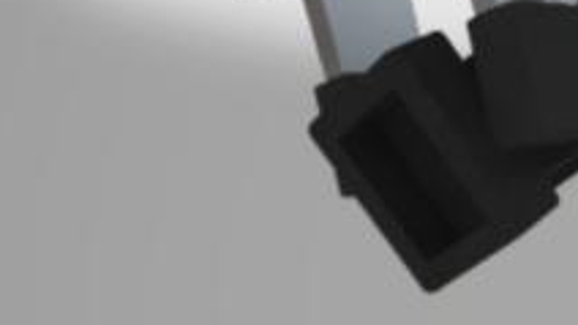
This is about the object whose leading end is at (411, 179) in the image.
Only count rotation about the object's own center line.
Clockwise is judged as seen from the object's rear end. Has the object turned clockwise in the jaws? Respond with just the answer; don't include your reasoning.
Yes
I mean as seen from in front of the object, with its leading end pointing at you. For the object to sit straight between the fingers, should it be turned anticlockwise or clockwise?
Clockwise
